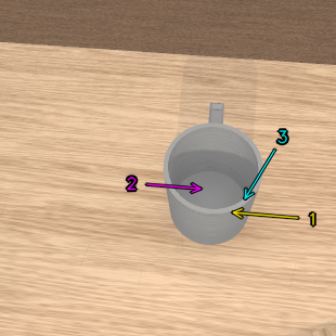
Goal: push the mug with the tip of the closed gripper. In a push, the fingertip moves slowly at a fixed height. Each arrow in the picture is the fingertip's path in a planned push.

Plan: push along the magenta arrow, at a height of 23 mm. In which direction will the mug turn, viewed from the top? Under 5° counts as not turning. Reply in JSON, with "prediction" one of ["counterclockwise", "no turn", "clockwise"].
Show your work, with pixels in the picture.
The push goes from (146, 184) to (200, 188).
In the picture, it goes mostly right.
The center of mass is at (211, 183). Projected to the push's height, it's at (210, 190).
The push's line passes through the center of mass.
Pushing right, through the center of mass, slides it with almost no turn.
Answer: {"prediction": "no turn"}
